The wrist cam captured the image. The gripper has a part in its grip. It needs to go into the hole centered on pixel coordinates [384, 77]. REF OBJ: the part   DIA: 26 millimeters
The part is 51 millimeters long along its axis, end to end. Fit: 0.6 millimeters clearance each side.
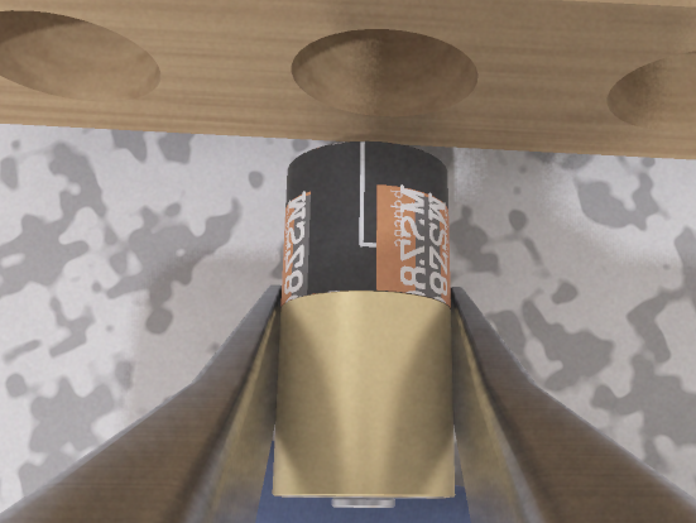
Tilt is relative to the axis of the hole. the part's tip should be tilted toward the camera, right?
yes

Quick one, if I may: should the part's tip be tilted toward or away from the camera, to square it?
Toward

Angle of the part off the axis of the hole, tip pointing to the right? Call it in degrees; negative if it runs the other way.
-2.4

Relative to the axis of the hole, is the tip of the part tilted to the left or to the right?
left

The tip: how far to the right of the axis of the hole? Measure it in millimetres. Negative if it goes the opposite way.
-1.8

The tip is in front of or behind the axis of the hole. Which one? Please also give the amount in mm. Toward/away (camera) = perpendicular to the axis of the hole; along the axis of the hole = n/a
16.6 mm behind

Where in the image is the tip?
[367, 173]

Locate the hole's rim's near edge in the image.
[387, 29]

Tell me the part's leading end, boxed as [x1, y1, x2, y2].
[287, 139, 447, 201]

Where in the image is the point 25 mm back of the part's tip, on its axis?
[365, 325]

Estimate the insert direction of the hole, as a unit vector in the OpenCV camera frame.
[0.05, -0.96, 0.28]

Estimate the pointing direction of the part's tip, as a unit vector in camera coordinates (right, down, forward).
[0.01, -0.95, 0.32]

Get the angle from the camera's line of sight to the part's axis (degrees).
67.3

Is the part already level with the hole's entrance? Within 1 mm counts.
no

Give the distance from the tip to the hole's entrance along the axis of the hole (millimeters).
8.8

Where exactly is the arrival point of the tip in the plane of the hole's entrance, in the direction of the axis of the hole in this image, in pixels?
[370, 123]

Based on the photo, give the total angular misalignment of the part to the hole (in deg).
3.5

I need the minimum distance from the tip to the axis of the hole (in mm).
16.7
